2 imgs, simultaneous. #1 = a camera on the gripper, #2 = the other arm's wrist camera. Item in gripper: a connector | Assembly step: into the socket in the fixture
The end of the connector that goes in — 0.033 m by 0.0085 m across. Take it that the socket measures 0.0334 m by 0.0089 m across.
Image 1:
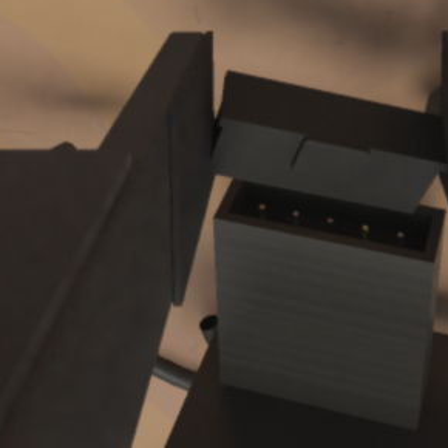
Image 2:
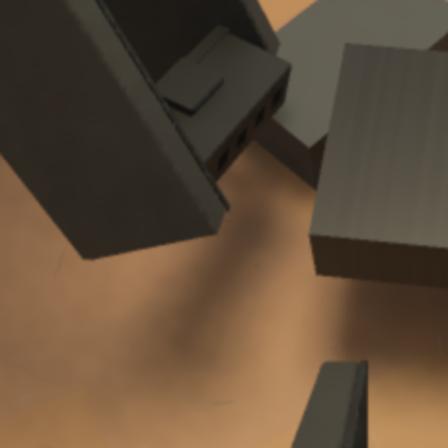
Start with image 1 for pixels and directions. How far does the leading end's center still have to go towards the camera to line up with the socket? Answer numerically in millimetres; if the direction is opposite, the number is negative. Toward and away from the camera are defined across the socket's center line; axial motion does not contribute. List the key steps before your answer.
Image 1: leading end at (311, 172), socket at (330, 213)
Image 2: leading end at (241, 138), socket at (330, 157)
Let g be the gap along the axis, d the offset away from image 1's camera, and s the offset to the right in image 1
s ≈ -3.3 mm
In image 1 it looks 6.3 mm out along the axis: 0.73 g + 0.69 d + 0.01 s = 6.3
In image 2 it looks 14.2 mm out along the axis: 0.99 g - 0.1 d - 0.11 s = 14.2
Solving: g = 13.5 mm, d = -5.1 mm
So: -5.1

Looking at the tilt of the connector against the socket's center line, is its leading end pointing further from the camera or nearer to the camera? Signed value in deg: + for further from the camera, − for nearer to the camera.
13

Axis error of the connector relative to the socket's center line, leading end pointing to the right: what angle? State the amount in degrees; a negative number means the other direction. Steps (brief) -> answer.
Leading end at (311, 172)
10 mm back along its center line: (330, 134)
If it were straight, that would be at (312, 121)
The difference has a component of 18.1 px to the right
At about 6.64 px/mm, that's 18.1 / 6.64 = 2.7 mm
Its rear end leans asin(2.7 / 10) = 16° that way, so its leading end points to the left
So: -16

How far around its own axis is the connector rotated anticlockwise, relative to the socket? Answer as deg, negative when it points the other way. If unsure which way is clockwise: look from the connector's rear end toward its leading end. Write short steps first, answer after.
Across its leading end, its midline runs from (208, 151) to (410, 192)
Matched to the socket, that would run from (214, 129) to (408, 214)
So it's rolled about 15° anticlockwise
So: 15

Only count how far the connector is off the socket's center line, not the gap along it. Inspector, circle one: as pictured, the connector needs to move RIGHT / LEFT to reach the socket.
Right

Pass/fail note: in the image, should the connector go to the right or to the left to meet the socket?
To the right

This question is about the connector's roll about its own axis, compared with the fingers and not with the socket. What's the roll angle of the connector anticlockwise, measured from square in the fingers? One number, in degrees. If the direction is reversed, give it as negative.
-2
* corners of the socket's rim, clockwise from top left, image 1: (243, 178), (433, 215), (424, 252), (227, 212)
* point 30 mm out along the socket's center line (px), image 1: (335, 67)
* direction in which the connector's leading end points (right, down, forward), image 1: [-0.28, 0.69, 0.67]
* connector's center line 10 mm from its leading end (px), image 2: (186, 111)
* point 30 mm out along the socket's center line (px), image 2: (150, 140)
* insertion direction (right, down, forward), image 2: [0.99, 0.10, -0.06]
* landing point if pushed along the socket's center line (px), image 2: (326, 146)
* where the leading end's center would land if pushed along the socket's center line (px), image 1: (310, 235)
